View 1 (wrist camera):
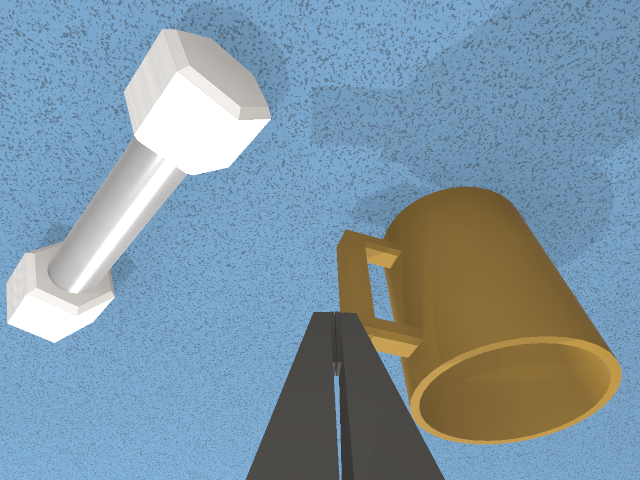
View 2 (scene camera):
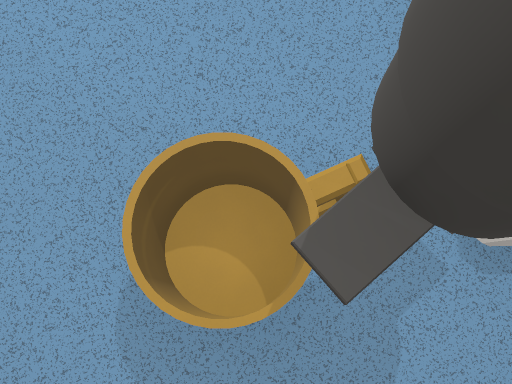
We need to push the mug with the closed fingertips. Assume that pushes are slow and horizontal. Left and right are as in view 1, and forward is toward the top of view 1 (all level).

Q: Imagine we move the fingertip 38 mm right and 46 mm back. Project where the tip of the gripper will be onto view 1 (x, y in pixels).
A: (426, 393)

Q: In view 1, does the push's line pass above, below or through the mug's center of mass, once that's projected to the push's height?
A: Below it

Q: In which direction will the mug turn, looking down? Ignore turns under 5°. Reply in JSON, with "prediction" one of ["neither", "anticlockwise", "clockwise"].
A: {"prediction": "anticlockwise"}
